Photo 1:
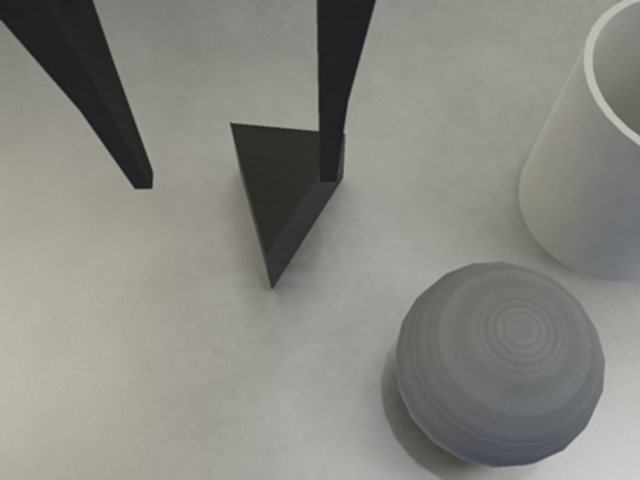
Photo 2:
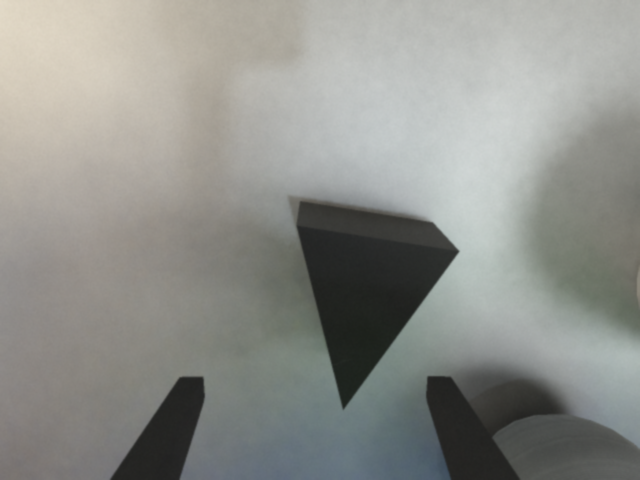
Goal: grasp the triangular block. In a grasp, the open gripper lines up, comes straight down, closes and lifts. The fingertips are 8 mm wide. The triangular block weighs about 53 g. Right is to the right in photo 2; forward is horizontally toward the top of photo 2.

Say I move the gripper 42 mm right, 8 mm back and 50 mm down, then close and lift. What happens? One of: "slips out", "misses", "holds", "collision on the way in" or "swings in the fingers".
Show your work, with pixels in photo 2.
Open fingertips: (342, 332) and (505, 332)
Their height above the table: 8 mm
Way in: a finger hits the triangular block at (331, 364).
Answer: collision on the way in

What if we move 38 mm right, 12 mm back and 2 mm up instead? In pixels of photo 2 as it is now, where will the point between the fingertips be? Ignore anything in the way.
(448, 426)

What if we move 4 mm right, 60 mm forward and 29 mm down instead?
(327, 164)

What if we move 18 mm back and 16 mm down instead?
(315, 406)

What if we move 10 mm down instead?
(315, 368)

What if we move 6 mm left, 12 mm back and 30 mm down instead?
(298, 369)

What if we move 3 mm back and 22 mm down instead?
(315, 356)
